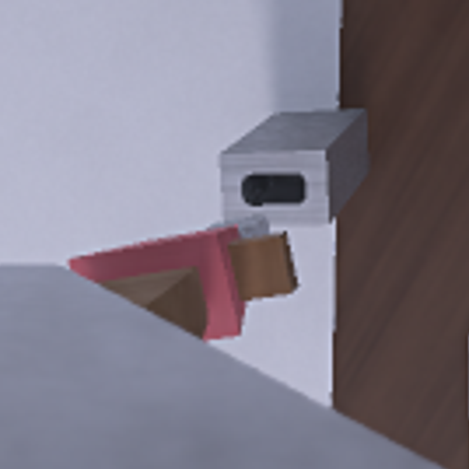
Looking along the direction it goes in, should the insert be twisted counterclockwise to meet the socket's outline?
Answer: No.
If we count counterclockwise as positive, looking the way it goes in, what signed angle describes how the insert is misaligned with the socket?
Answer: 9°
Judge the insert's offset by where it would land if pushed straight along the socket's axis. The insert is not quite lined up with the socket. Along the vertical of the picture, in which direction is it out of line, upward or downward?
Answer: Downward
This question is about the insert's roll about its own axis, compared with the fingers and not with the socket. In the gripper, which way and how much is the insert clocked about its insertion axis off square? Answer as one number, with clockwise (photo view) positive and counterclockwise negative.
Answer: -15°
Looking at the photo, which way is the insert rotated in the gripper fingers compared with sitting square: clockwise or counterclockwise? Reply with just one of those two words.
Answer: counterclockwise
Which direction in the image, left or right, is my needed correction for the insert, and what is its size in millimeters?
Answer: Right, 1.2 mm
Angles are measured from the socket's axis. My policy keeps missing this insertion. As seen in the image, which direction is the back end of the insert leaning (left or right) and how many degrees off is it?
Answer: Left, 4 degrees
